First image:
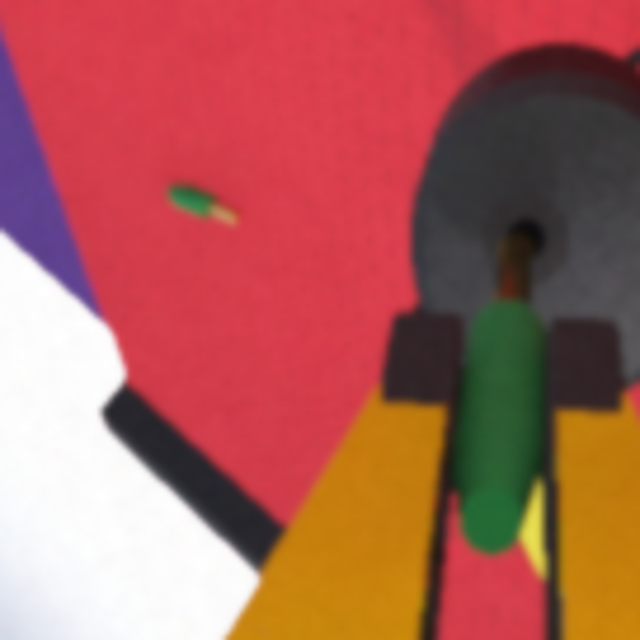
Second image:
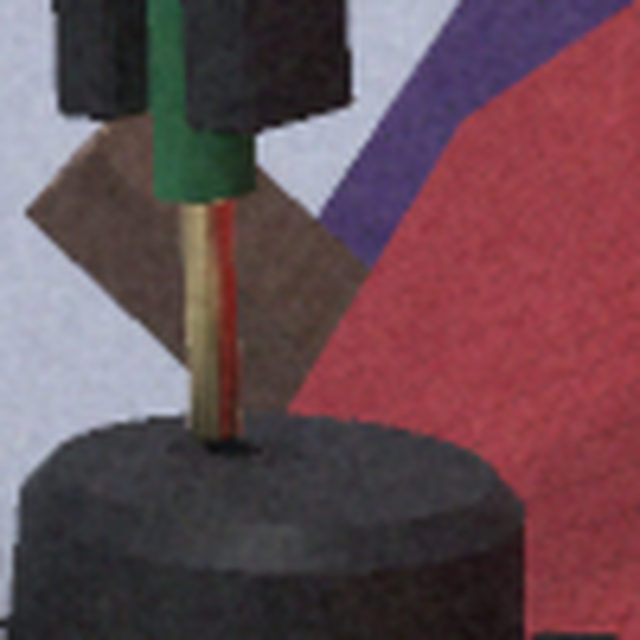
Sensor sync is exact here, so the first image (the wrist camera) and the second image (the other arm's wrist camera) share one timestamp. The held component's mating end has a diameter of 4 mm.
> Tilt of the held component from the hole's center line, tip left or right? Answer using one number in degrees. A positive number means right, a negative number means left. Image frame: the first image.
1
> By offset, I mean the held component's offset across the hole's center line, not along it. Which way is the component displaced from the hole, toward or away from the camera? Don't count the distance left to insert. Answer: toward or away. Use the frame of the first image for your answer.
away
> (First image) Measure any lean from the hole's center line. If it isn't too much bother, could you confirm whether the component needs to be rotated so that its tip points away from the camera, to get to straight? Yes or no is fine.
Yes
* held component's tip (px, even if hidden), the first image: [517, 248]
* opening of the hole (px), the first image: [526, 239]
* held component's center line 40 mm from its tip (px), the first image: [493, 500]
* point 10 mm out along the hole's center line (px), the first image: [525, 273]
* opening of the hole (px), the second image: [233, 449]
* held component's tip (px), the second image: [216, 439]
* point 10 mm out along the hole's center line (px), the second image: [241, 307]
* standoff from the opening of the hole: 0.6 mm
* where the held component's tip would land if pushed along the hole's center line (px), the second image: [216, 448]
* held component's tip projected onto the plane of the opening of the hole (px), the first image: [517, 245]
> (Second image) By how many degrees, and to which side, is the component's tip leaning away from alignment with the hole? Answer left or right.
6 degrees, right
